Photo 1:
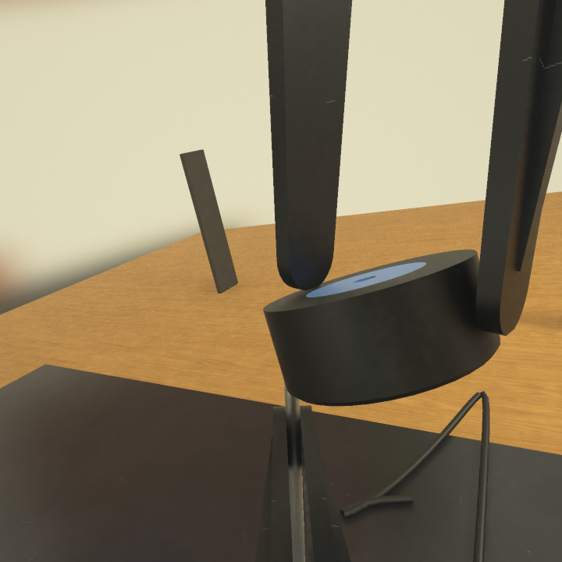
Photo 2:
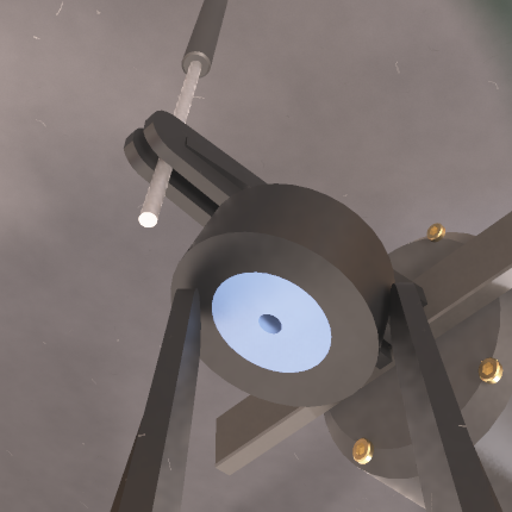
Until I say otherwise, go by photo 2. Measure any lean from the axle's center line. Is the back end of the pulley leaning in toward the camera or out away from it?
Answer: away
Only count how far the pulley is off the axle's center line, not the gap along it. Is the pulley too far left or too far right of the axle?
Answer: right
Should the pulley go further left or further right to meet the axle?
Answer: left
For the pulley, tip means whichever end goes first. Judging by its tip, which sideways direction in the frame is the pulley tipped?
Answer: Right
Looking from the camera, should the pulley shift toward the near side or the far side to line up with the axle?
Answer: Near side
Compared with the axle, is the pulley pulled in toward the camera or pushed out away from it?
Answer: Pushed out
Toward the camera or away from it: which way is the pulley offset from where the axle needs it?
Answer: Away
